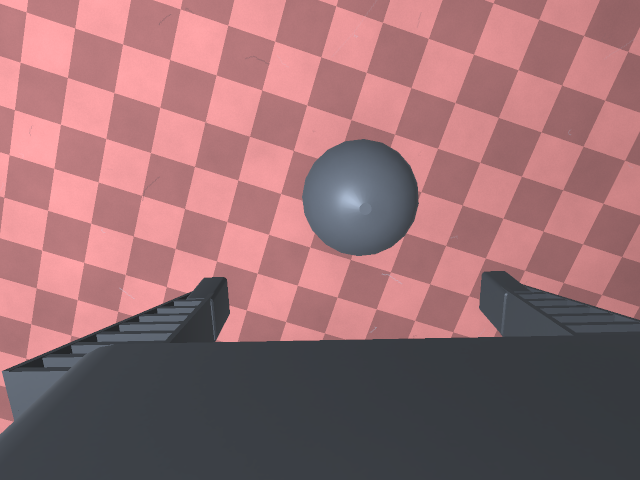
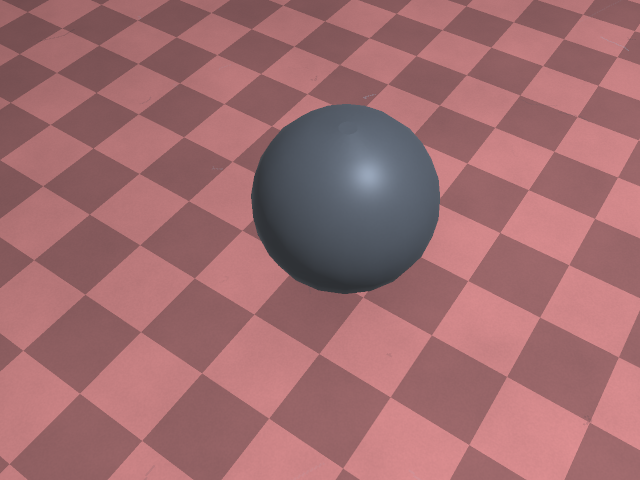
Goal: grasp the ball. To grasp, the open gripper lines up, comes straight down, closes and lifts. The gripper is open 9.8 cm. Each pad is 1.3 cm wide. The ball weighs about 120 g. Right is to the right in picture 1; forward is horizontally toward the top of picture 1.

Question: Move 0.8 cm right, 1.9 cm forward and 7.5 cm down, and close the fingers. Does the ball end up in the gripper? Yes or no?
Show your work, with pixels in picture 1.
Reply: Open fingertips: [271, 212] and [448, 208]
Their height above the table: 6.8 cm
Way in: clear.
The fingers overlap it by 0.4 cm from their tips.
They meet a corner or a slope.
That's too steep for friction to hold.
Answer: No
